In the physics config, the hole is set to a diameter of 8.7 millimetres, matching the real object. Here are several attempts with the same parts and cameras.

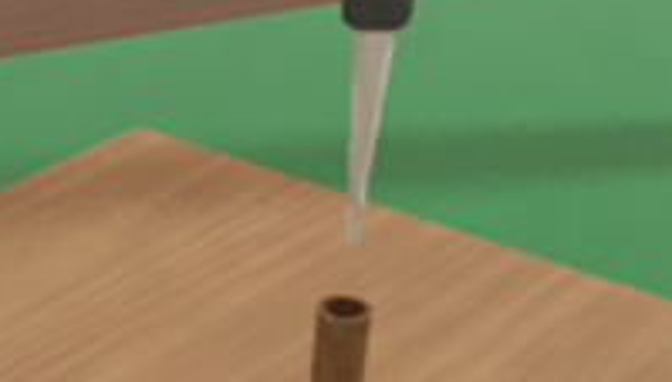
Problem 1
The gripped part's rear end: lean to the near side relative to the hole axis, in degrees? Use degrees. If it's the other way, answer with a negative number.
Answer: 0.0
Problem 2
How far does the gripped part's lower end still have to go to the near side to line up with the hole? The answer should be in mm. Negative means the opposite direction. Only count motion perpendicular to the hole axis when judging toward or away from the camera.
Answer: 0
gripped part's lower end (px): (351, 243)
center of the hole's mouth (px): (344, 308)
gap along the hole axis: 15 mm

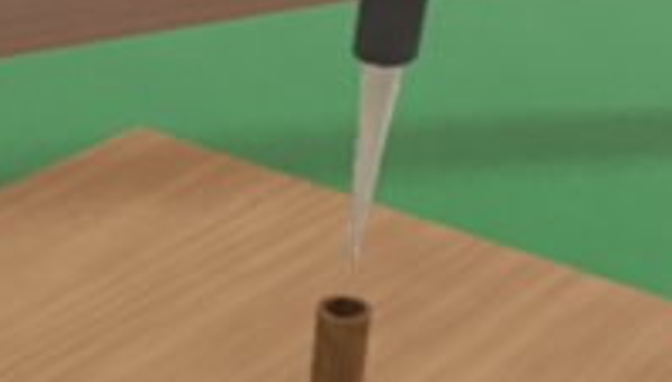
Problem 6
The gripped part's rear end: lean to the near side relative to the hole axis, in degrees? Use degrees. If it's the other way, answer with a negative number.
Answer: -1.0
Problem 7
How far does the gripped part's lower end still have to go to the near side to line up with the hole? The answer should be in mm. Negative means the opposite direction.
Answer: 11
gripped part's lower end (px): (350, 263)
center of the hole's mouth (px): (344, 308)
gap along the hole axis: 5 mm

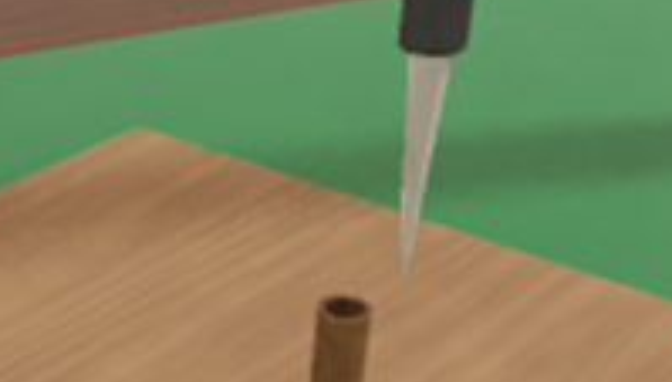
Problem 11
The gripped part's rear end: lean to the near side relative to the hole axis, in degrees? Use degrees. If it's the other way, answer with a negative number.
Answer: -5.0
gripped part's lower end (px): (402, 271)
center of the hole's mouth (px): (344, 308)
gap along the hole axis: 9 mm

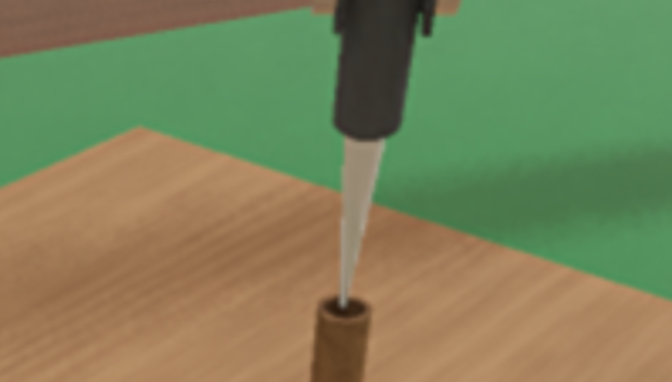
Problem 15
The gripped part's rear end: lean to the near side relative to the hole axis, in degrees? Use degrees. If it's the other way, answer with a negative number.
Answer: 12.9
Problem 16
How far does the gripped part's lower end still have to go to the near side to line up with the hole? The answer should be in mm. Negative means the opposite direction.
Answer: 1
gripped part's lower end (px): (342, 303)
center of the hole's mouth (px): (344, 308)
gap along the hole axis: 0 mm

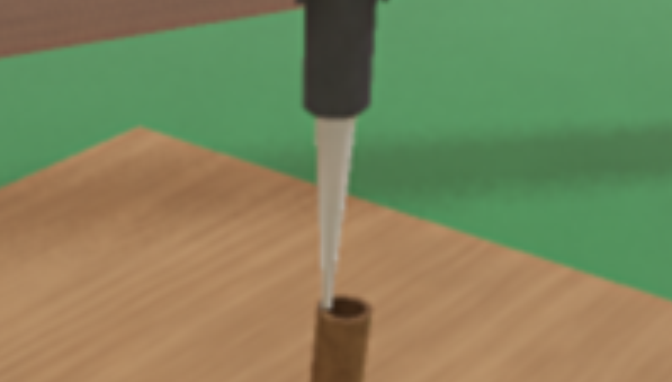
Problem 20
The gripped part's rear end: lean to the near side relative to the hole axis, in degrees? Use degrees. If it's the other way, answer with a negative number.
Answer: 3.6
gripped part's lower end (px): (326, 306)
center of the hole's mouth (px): (344, 308)
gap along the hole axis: 0 mm

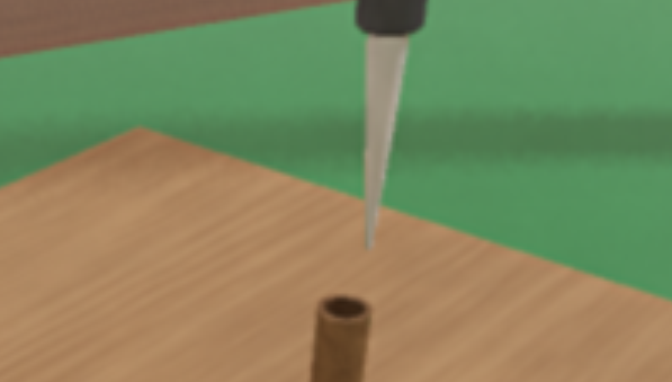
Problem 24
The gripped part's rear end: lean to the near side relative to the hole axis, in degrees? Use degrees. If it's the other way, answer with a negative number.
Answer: -0.4
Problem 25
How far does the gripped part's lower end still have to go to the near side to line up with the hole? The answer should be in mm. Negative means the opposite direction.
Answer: 1
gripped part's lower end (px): (367, 247)
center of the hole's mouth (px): (344, 308)
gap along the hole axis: 14 mm

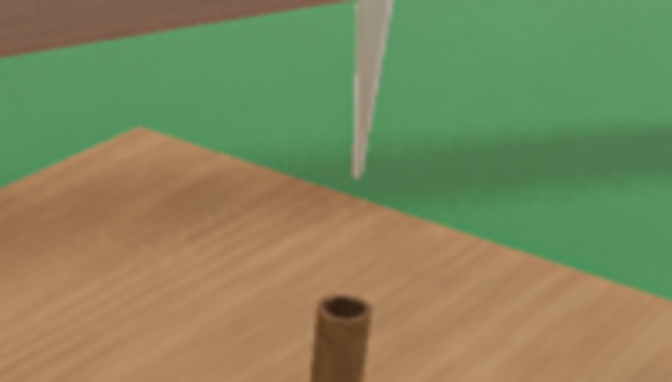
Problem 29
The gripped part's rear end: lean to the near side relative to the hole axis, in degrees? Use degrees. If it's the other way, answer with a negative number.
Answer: 0.3
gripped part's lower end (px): (357, 176)
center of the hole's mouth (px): (344, 308)
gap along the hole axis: 30 mm

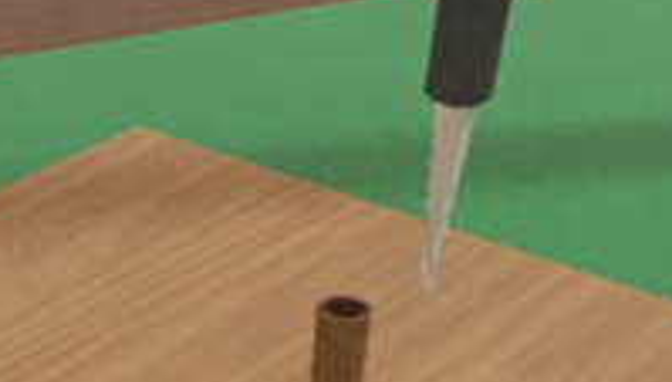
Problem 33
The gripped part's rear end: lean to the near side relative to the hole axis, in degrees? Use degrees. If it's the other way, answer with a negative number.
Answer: 2.8
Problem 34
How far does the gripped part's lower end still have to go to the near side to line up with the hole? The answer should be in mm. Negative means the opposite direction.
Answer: 8
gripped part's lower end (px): (423, 296)
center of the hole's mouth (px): (344, 308)
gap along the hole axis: 0 mm
